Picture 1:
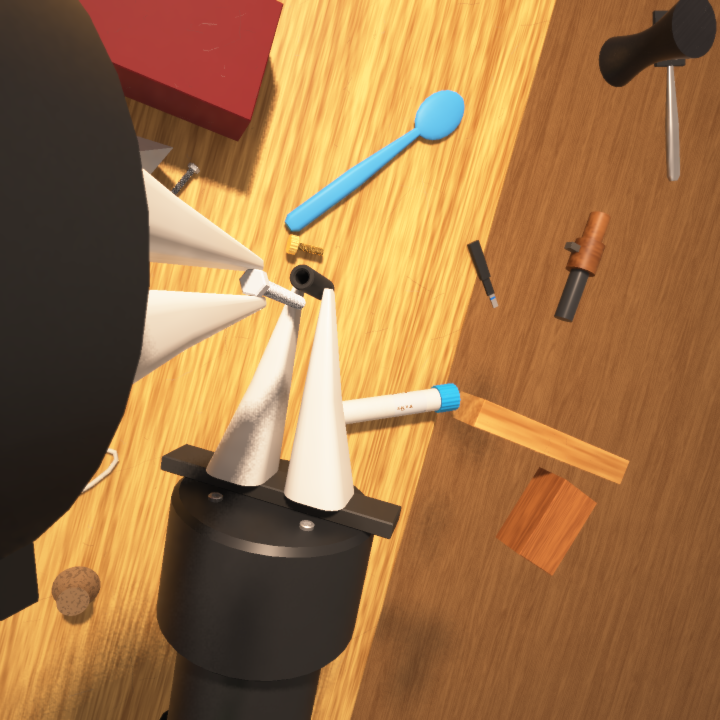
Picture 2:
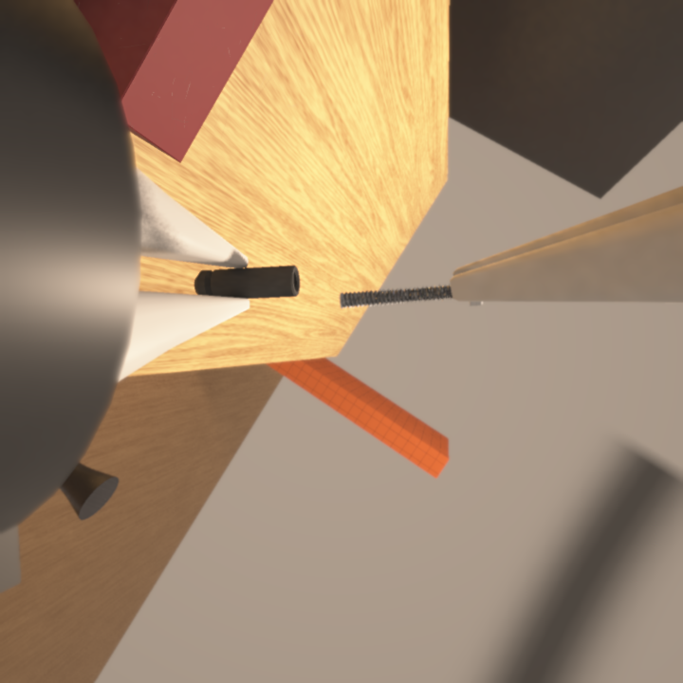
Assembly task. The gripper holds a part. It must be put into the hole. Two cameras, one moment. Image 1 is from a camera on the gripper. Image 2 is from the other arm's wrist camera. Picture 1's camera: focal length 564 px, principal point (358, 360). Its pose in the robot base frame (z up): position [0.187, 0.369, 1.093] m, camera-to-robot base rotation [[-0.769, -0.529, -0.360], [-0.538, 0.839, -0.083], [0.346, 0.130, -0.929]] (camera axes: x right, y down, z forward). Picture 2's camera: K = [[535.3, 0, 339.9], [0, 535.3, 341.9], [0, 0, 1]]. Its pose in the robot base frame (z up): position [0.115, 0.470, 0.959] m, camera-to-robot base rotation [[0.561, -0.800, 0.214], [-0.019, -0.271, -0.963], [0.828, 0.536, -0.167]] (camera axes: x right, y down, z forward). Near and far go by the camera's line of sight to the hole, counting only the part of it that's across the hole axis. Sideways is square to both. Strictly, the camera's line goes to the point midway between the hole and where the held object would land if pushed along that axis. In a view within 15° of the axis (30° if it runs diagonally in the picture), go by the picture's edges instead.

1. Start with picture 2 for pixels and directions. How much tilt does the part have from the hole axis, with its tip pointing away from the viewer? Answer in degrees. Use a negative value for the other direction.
-1
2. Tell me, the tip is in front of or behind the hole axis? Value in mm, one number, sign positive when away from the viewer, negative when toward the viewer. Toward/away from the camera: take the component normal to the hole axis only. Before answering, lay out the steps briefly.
Picture 2: tip at (340, 300), hole at (296, 280)
Picture 1: tip at (299, 303), hole at (301, 276)
Let g be the gap along the axis, d the offset away from picture 2's camera, and s the offset downward in picture 2
s ≈ 5.3 mm
In picture 2 it looks 10.1 mm out along the axis: 0.97 g + 0.26 d - 0.01 s = 10.1
In picture 1 it looks 6.9 mm across the axis (down is positive): -0.94 d - 0.35 s = 6.9
Solving: g = 13.0 mm, d = -9.3 mm
Final answer: -9.3
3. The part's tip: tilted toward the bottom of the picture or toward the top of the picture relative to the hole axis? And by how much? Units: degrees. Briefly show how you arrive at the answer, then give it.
Tip at (340, 300)
20 mm back along its center line: (426, 293)
If it were straight, that would be at (426, 297)
The difference has a component of 3.2 px toward the top of the picture
At about 4.37 px/mm, that's 3.2 / 4.37 = 0.7 mm
Its tail end leans asin(0.7 / 20) = 2° that way, so its tip points toward the bottom of the picture
Final answer: 2° down
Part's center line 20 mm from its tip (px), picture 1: (272, 290)
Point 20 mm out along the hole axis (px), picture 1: (279, 264)
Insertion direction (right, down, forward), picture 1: [0.21, 0.03, 0.98]
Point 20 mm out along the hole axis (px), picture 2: (373, 277)
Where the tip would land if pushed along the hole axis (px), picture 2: (287, 302)
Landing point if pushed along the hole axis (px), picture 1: (312, 308)
